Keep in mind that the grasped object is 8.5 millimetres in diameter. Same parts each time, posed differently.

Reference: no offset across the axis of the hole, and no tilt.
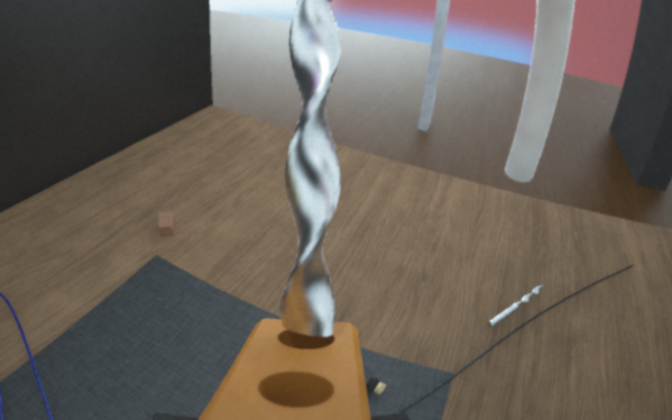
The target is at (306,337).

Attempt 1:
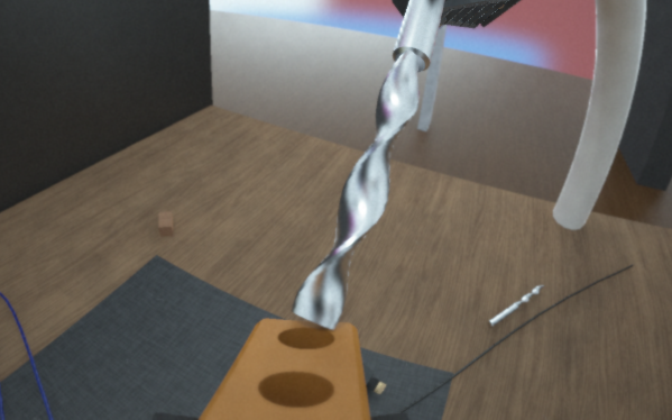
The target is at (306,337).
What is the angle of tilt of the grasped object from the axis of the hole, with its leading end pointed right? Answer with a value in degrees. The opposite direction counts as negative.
-21
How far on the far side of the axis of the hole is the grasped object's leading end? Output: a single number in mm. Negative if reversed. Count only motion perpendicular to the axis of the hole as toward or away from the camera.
5
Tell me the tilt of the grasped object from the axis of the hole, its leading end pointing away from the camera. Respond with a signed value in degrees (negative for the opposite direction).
-16

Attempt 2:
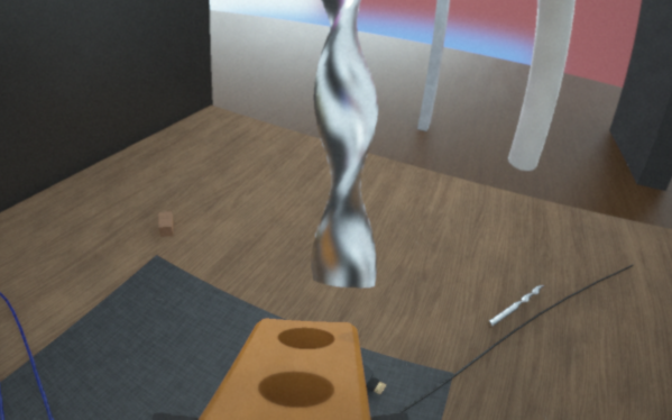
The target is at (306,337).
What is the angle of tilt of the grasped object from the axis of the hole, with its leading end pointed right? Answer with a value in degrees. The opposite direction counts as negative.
1
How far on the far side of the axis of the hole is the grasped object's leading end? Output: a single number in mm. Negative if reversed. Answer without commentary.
-8
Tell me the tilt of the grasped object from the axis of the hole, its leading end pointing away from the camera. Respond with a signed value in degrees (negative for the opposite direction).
1

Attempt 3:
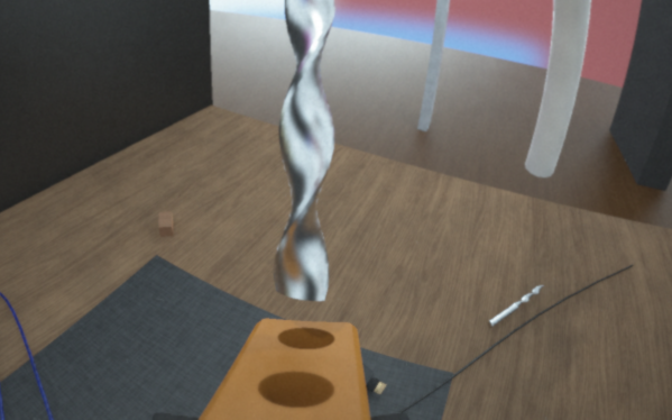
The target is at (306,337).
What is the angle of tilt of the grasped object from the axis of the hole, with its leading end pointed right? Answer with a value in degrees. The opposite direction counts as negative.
0
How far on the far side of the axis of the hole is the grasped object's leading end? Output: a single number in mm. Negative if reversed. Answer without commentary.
0
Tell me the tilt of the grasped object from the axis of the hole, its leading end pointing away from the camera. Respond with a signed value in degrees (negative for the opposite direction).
1

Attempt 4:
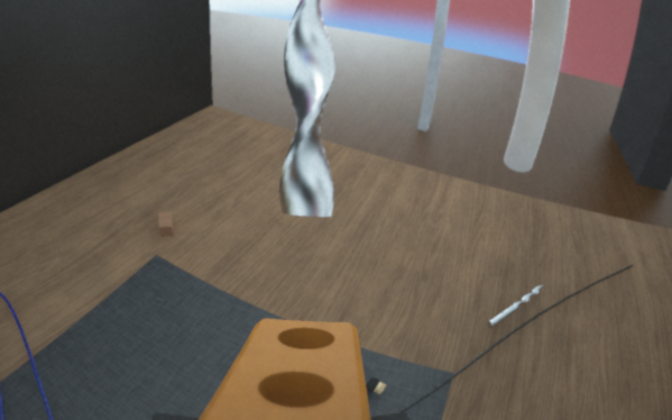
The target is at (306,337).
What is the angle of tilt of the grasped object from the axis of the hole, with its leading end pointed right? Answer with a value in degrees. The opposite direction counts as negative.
0
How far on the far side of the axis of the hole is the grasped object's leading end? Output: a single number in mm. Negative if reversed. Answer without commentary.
2
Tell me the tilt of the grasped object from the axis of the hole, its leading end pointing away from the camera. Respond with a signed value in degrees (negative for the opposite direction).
0

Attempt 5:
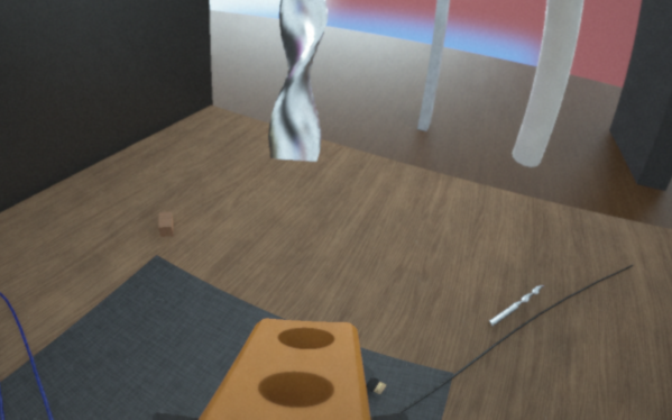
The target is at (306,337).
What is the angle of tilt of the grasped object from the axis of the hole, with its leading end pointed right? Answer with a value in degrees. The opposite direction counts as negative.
-3
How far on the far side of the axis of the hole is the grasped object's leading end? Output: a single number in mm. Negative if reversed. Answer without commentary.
3
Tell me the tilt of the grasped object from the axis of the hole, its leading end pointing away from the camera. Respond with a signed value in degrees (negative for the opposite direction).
2
